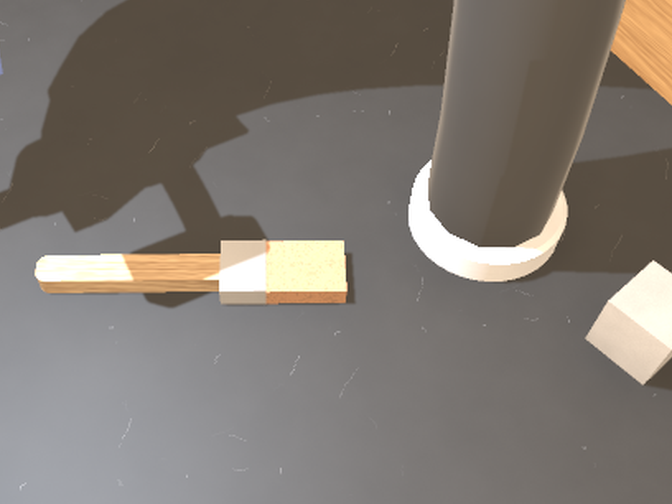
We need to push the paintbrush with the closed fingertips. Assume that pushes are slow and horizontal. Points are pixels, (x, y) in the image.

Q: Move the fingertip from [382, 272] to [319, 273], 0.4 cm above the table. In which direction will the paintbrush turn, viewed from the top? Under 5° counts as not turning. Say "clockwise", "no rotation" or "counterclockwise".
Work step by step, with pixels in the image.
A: In the image, it goes mostly left.
The center of mass is at [213, 272].
The push's line passes through the center of mass.
Pushing left, through the center of mass, slides it with almost no turn.
Answer: no rotation
